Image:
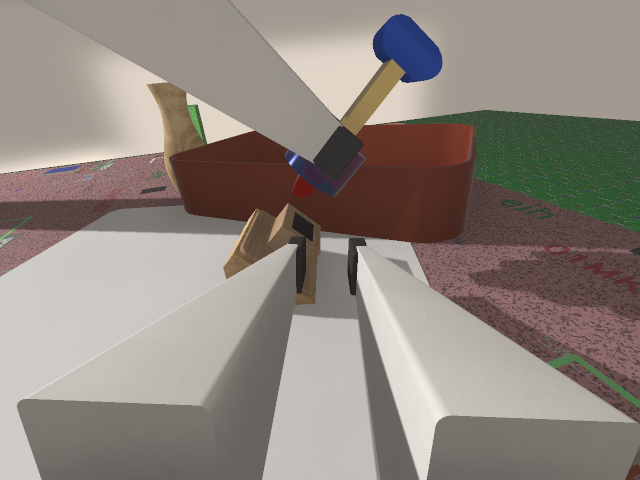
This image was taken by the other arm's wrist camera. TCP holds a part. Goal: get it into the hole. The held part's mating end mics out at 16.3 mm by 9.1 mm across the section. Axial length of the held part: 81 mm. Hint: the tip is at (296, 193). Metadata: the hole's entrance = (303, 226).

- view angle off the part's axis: 74°
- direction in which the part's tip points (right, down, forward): [-0.61, 0.71, 0.34]
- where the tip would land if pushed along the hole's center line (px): (282, 211)

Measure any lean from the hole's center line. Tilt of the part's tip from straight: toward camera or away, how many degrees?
Toward, 2°

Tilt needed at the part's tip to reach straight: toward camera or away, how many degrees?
Away, 2°

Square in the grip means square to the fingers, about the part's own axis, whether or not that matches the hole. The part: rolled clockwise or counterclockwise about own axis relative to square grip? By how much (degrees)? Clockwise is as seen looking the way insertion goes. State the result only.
0°

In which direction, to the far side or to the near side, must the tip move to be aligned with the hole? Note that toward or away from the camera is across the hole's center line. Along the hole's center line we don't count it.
far side
